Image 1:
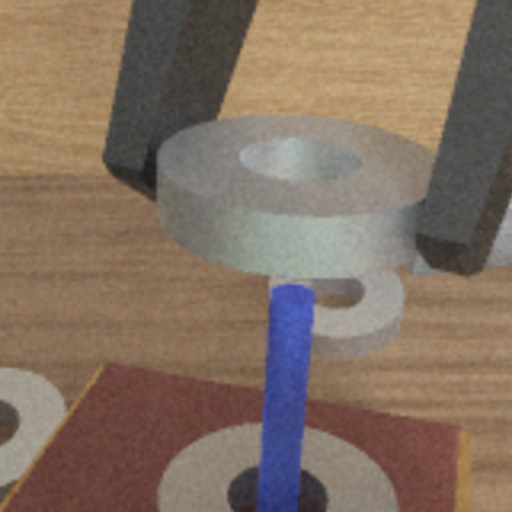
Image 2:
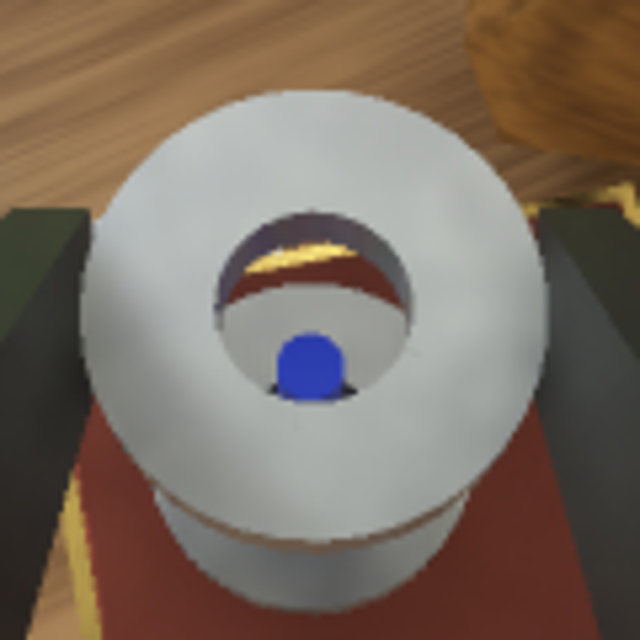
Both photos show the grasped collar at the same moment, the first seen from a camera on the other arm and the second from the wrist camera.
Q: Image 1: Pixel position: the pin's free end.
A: (292, 294)
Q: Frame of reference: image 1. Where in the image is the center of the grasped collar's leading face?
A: (296, 215)
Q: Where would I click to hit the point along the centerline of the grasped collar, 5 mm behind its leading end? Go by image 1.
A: (298, 184)
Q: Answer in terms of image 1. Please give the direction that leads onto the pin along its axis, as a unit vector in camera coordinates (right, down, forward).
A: [-0.04, 0.91, 0.41]
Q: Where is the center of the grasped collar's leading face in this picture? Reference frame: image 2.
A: (313, 332)
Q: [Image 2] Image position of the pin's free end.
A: (310, 366)
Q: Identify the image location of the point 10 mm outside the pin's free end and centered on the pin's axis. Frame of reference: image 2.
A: (310, 341)
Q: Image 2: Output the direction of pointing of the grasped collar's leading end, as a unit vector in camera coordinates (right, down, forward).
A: [0.00, 0.28, 0.96]
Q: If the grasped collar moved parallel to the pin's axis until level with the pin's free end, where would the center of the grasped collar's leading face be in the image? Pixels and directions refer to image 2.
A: (313, 366)
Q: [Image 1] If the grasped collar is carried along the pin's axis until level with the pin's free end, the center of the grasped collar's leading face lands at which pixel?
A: (290, 293)
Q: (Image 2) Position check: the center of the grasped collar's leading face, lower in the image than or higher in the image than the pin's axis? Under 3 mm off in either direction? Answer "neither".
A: neither
